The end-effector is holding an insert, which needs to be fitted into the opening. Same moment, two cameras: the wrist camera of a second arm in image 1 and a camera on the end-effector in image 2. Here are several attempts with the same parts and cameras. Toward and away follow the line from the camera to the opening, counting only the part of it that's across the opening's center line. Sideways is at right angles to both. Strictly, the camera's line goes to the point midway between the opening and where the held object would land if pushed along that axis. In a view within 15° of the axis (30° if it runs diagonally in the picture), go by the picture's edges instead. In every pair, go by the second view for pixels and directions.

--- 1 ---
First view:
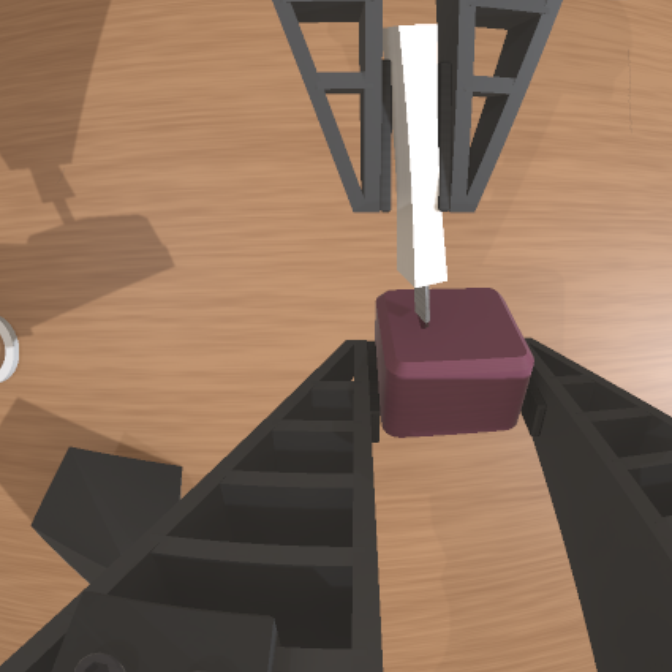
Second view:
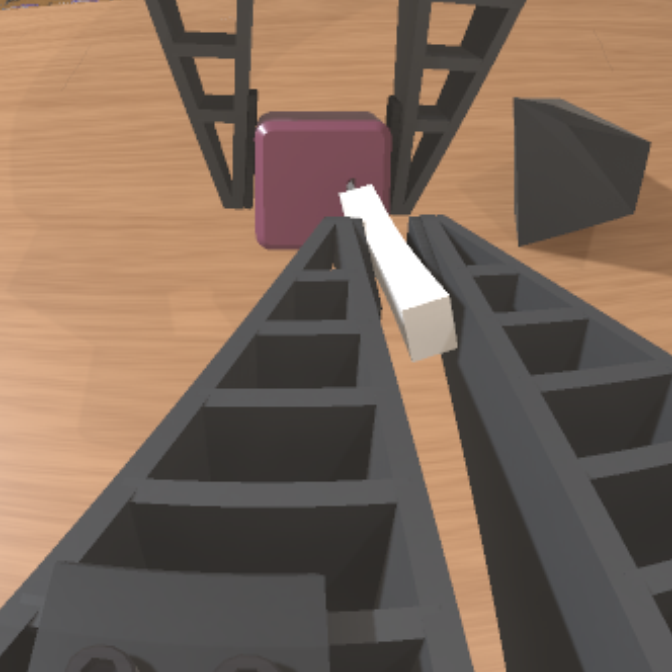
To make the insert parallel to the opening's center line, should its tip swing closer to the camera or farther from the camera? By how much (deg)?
Farther, 7°

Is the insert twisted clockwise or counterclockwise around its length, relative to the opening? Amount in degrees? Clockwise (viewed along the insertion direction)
Counterclockwise, 15°

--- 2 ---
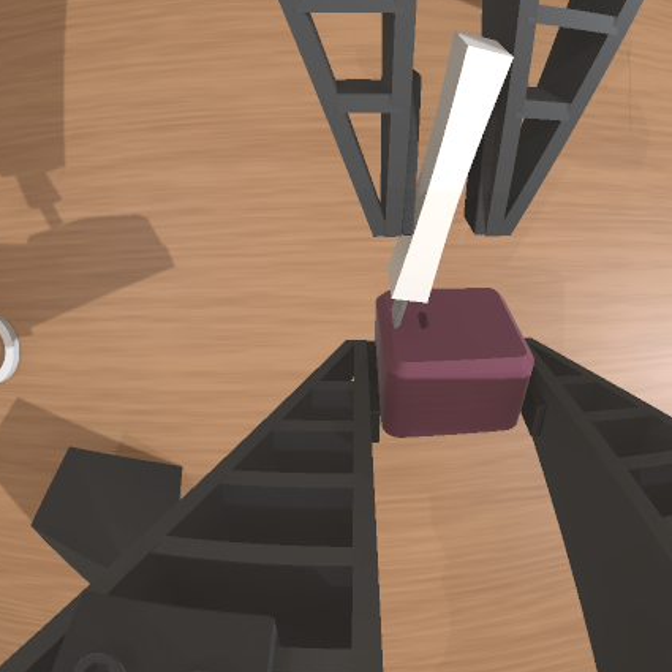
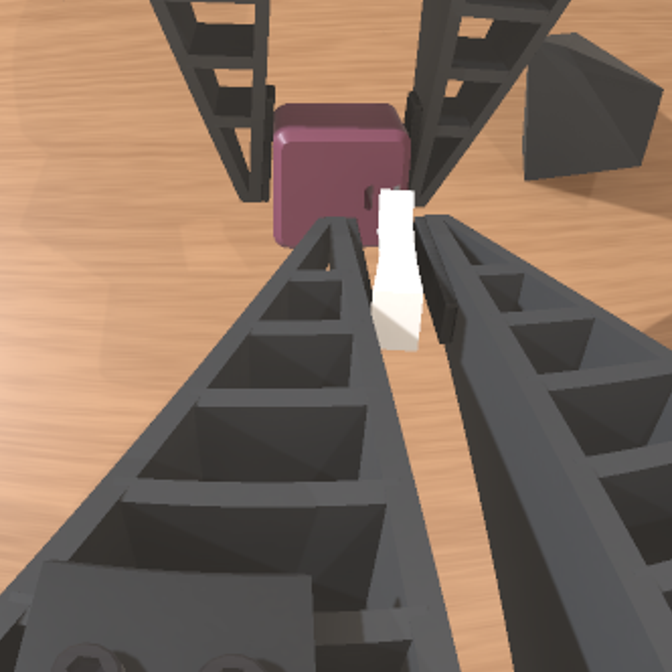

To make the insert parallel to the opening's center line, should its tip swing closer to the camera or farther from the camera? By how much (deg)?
Closer, 13°

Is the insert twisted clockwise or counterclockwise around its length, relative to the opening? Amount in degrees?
0°

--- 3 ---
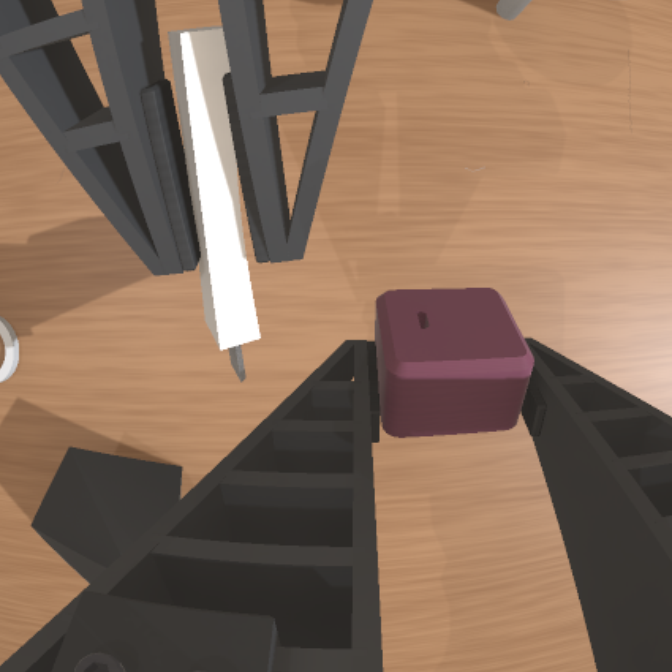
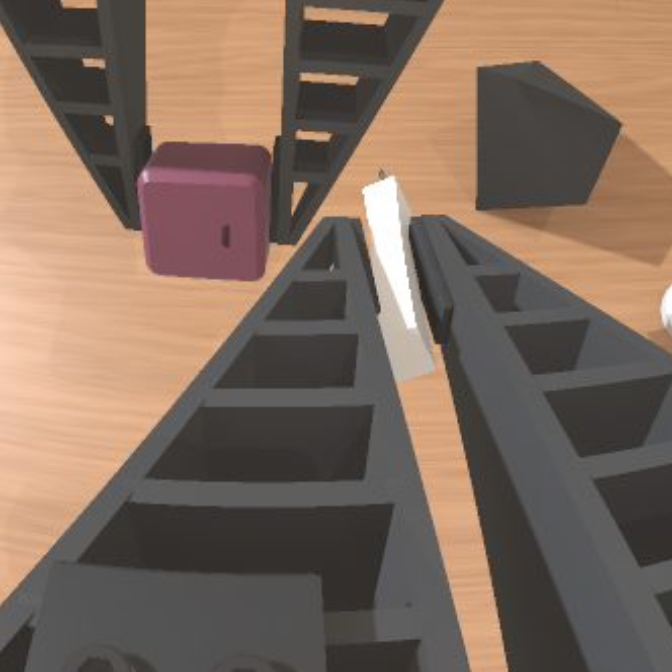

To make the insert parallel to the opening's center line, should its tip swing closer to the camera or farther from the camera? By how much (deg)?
0°

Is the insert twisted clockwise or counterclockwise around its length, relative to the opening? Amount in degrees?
Counterclockwise, 26°

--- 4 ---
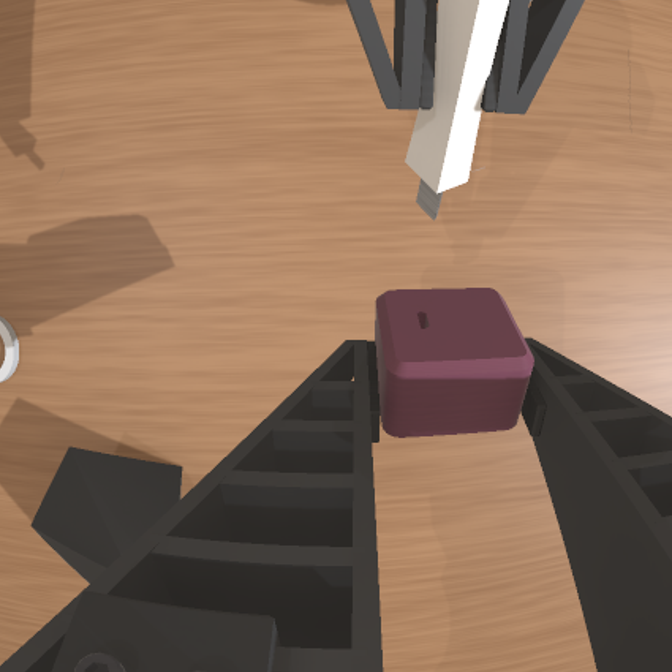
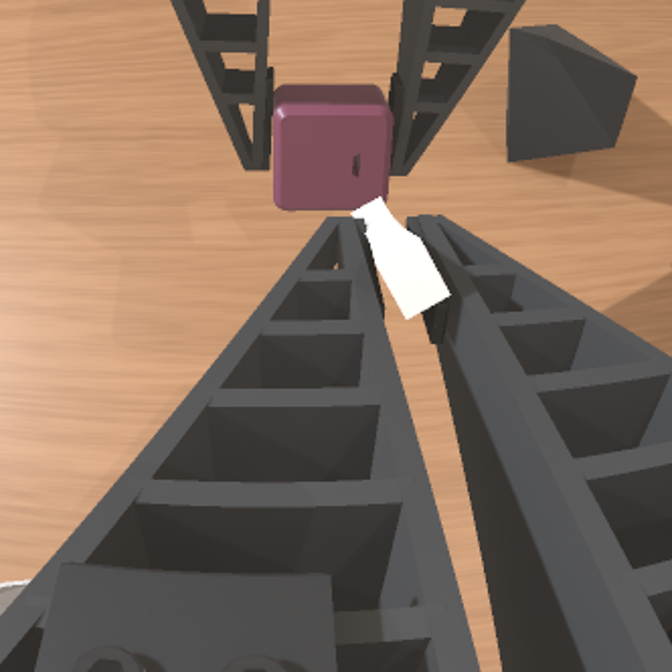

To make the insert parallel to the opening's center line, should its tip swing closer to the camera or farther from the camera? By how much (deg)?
Closer, 21°

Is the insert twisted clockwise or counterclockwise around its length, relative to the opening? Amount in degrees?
Counterclockwise, 30°
